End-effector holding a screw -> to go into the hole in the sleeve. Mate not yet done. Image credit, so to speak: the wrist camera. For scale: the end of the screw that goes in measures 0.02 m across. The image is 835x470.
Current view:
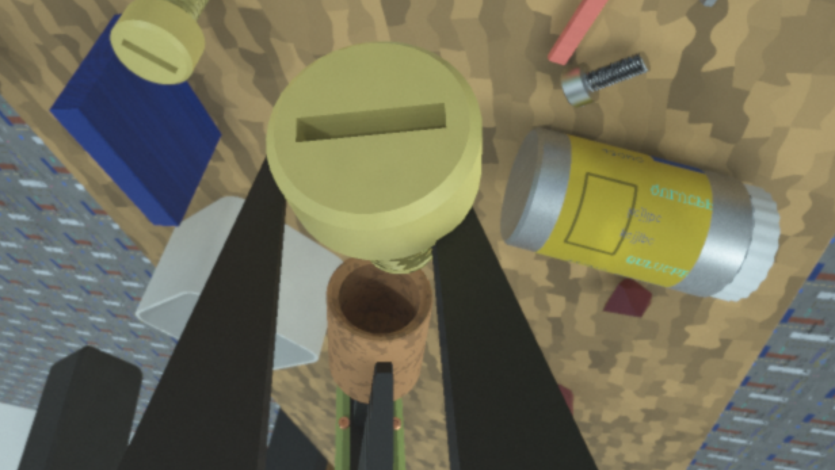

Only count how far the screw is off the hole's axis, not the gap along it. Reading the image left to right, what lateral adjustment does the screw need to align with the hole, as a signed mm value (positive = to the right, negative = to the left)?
-4.0 mm

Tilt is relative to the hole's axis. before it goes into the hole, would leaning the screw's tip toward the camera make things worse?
no

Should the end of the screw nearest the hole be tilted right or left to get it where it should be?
left

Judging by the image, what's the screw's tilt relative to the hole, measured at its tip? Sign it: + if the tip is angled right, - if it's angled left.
8°

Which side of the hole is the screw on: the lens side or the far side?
the far side
